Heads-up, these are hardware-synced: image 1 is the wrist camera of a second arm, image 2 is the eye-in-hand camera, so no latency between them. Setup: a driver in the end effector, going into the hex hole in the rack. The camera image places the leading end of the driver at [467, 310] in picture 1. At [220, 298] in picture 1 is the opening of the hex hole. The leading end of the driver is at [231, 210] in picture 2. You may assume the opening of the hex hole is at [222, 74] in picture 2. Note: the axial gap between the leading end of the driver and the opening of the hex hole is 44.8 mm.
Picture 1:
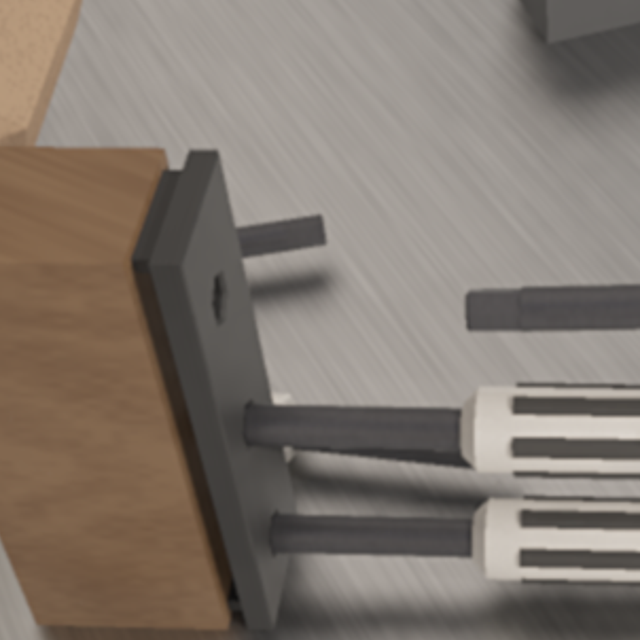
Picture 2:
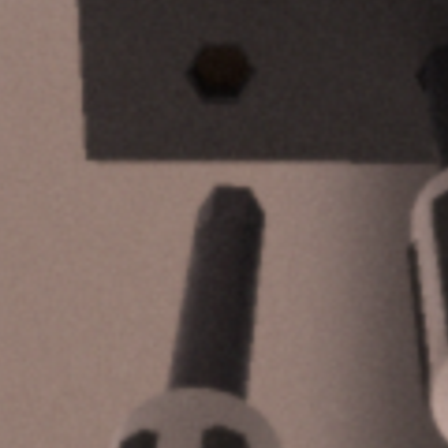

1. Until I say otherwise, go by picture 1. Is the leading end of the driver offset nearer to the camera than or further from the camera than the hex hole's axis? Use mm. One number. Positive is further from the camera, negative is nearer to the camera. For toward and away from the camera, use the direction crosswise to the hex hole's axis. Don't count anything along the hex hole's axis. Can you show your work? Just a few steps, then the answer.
Picture 1: tip at [467, 310], hex hole at [220, 298]
Picture 2: tip at [231, 210], hex hole at [222, 74]
Let g be the gap along the axis, d the offset away from picture 1's camera, and s the offset downward in picture 1
s ≈ 1.5 mm
In picture 1 it looks 44.0 mm out along the axis: 0.97 g + 0.26 d = 44.0
In picture 2 it looks 16.4 mm out along the axis: 0.39 g - 0.74 d + 0.55 s = 16.4
Solving: g = 44.7 mm, d = 2.5 mm
Final answer: 2.5
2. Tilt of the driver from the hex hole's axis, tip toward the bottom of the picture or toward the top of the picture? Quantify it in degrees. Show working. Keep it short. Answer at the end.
Tip at [467, 310]
20 mm back along its center line: [577, 308]
If it were straight, that would be at [577, 312]
The difference has a component of 4.0 px toward the top of the picture
At about 5.53 px/mm, that's 4.0 / 5.53 = 0.7 mm
Its rear end leans asin(0.7 / 20) = 2° that way, so its tip points toward the bottom of the picture
Final answer: Down, 2 deg
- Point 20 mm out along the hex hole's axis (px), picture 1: [329, 300]
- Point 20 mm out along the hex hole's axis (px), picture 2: [216, 132]
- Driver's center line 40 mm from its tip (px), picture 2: [208, 380]
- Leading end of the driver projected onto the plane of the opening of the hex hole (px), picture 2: [242, 67]
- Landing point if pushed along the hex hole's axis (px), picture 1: [224, 306]
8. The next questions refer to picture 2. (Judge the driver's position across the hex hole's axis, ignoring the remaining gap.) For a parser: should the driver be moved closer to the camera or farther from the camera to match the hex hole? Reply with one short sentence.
It should be moved farther from the camera.
